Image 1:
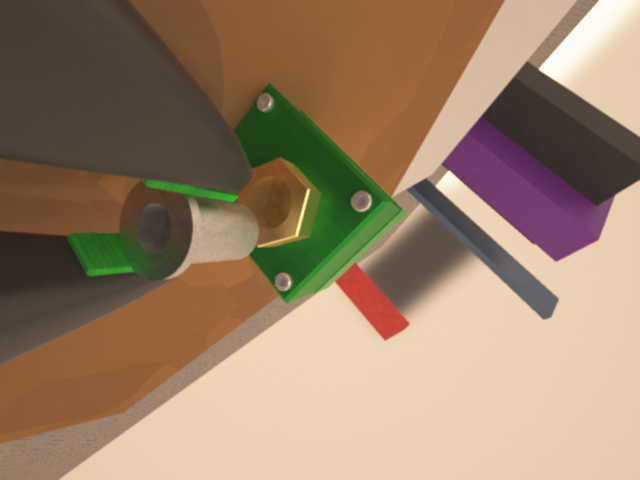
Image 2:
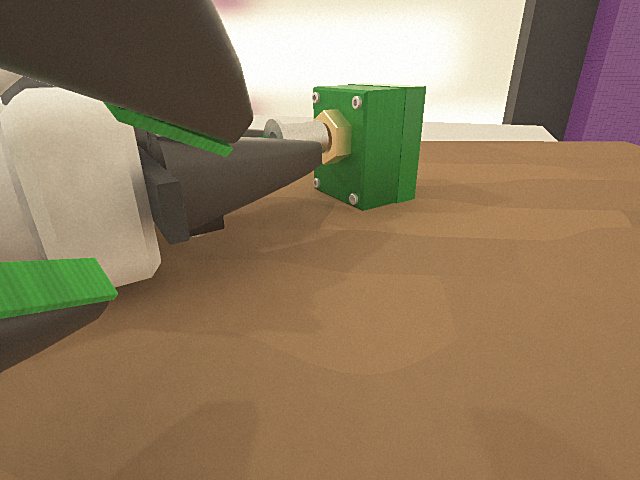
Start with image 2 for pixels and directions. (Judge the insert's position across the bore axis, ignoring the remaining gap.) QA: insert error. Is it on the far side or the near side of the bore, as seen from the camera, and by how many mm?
Near side, 10 mm

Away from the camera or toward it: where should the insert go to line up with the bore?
Away from it

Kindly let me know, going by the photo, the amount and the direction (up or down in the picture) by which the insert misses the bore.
Up, 1 mm
